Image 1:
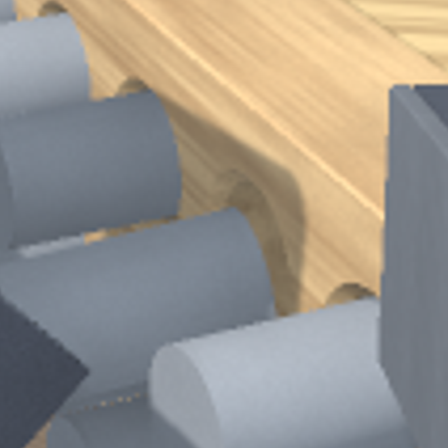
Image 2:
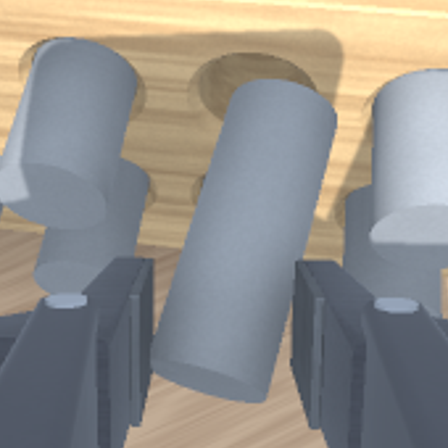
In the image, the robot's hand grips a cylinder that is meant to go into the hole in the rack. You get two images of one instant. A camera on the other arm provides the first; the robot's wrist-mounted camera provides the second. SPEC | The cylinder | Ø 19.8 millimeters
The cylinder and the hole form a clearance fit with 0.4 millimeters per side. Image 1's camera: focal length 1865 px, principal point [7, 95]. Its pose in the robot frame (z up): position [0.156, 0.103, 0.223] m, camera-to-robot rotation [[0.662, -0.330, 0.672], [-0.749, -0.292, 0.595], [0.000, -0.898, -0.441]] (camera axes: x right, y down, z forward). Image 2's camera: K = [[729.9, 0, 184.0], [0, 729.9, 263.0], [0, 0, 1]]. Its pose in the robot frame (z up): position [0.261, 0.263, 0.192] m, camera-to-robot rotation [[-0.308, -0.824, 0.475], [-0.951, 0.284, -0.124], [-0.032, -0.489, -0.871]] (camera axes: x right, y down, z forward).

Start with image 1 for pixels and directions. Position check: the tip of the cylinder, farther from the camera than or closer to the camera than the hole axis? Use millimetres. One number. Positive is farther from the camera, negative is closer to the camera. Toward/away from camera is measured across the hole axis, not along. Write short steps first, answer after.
Image 1: tip at [250, 277], hole at [245, 256]
Image 2: tip at [283, 113], hole at [252, 101]
Let g be the gap along the axis, d the offset away from image 1's camera, and s the offset downward in image 1
s ≈ 3.0 mm
In image 1 it looks 0.0 mm out along the axis: 0.9 g + 0.44 d = 0.0
In image 2 it looks 5.9 mm across the axis (right is positive): -0.79 d + 0.61 s = 5.9
Solving: g = 2.5 mm, d = -5.2 mm
=> -5.2
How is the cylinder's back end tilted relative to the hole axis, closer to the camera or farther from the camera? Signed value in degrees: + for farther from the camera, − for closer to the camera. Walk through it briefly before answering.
If it were straight, the cylinder would be seen about 64° from end-on
It's seen about 76° from end-on
Its back end leans 76 - 64 = 12° farther from the camera, so its tip points closer to the camera
=> +12
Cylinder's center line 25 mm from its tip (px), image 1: [74, 322]
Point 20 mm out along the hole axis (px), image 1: [115, 284]
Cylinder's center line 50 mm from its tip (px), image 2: [207, 375]
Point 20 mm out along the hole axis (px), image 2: [240, 190]
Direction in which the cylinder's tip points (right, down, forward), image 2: [0.29, -0.90, 0.34]
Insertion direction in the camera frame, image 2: [0.15, -0.86, 0.48]
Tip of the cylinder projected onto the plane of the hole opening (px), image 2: [284, 102]
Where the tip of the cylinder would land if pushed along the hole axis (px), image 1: [266, 273]
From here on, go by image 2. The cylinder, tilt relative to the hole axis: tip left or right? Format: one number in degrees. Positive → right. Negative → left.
+8
